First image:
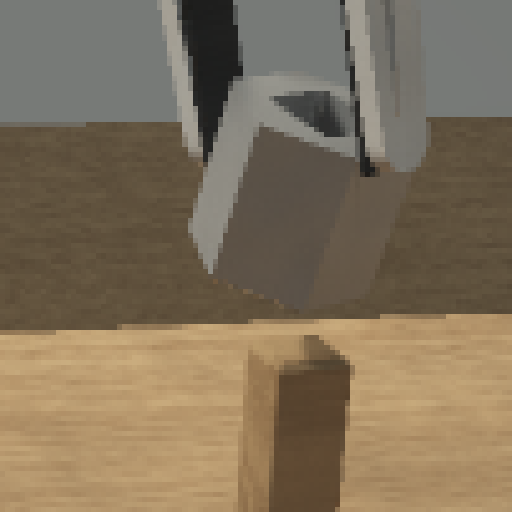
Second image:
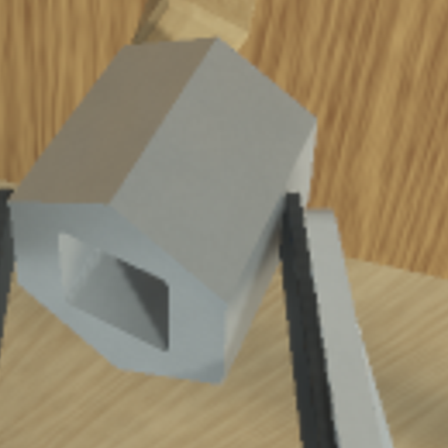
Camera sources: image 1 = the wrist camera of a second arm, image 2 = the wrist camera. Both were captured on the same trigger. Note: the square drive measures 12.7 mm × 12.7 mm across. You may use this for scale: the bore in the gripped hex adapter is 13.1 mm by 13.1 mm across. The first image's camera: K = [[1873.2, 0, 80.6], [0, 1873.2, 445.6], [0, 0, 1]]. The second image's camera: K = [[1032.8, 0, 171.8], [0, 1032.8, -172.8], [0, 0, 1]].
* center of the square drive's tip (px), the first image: (300, 348)
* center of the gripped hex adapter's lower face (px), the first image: (276, 264)
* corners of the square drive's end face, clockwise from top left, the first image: (255, 339), (317, 334), (346, 357), (282, 362)
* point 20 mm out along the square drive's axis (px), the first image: (310, 224)
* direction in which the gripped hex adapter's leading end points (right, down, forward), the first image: [-0.23, 0.81, 0.54]
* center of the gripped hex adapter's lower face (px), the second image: (216, 120)
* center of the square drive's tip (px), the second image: (186, 47)
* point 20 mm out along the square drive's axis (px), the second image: (154, 163)
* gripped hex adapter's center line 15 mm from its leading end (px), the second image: (160, 214)
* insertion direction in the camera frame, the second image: [0.20, -0.51, 0.83]
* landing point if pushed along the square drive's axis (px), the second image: (231, 52)
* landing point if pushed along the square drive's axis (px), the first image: (270, 337)

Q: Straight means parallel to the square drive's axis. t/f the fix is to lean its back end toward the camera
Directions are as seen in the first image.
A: false

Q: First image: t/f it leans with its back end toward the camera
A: true

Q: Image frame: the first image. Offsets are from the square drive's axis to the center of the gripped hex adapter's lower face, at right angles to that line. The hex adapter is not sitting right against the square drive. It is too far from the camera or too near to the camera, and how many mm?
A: Too far from the camera, by 3.7 mm.

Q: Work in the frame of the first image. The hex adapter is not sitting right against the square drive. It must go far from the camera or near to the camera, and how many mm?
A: Near to the camera, by 3.7 mm.

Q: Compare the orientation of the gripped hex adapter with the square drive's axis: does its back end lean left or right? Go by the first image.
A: right

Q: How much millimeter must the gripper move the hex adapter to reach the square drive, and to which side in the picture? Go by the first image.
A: 4.7 mm to the right

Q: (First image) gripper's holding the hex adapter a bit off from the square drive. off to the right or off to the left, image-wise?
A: to the left

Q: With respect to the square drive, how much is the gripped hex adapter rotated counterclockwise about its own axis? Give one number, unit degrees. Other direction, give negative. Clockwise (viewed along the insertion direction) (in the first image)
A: 25

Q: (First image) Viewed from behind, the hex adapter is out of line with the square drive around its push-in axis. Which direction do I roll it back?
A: Clockwise

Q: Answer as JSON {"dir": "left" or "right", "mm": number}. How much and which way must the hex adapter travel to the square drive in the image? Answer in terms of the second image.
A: {"dir": "left", "mm": 5.9}

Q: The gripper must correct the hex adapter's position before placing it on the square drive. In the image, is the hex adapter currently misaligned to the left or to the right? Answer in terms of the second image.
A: To the right
